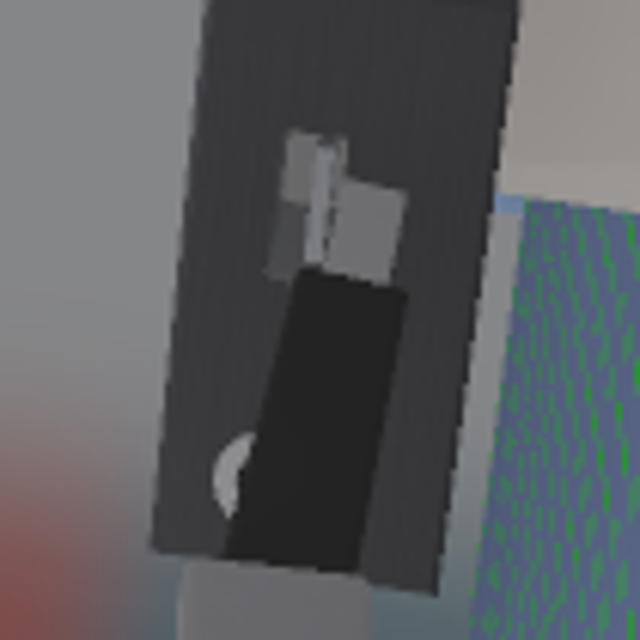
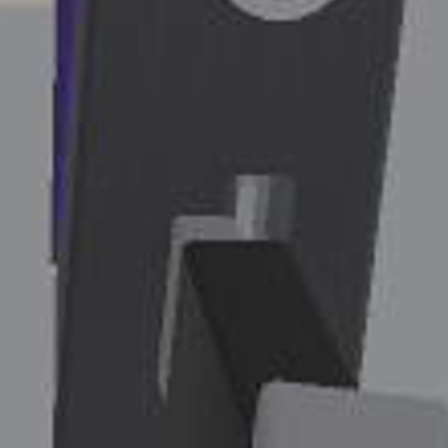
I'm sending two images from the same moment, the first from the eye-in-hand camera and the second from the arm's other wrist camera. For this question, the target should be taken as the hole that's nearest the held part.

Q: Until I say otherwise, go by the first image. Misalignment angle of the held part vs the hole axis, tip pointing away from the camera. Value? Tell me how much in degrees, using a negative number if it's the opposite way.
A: -14

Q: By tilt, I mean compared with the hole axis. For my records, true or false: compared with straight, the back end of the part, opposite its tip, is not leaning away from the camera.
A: False

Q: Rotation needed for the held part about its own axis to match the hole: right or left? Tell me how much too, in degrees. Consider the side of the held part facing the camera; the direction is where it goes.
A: Left, 3°

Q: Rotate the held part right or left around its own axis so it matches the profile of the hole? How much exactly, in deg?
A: Left, 3°

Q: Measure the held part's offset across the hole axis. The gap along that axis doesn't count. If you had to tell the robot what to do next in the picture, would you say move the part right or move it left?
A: I'd say move it left.

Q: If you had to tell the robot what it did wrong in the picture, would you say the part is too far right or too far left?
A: I'd say it's too far right.

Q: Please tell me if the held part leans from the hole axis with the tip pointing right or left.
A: Right

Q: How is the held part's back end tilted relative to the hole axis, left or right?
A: Left

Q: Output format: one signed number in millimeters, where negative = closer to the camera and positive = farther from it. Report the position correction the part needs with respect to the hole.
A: 0.6

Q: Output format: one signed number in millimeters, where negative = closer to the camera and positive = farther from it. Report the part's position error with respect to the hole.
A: -0.6
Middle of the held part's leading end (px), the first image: [365, 245]
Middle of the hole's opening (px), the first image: [306, 209]
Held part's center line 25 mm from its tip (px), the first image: [301, 531]
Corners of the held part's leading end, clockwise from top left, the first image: [345, 176], [407, 190], [384, 311], [324, 298]
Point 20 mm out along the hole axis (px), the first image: [279, 362]
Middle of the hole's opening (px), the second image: [254, 249]
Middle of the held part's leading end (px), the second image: [196, 297]
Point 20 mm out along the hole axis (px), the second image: [280, 440]
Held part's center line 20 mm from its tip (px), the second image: [243, 433]
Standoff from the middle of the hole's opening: 0.0049 m
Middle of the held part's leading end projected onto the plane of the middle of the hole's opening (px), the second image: [192, 255]
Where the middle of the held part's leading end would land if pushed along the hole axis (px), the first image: [368, 212]
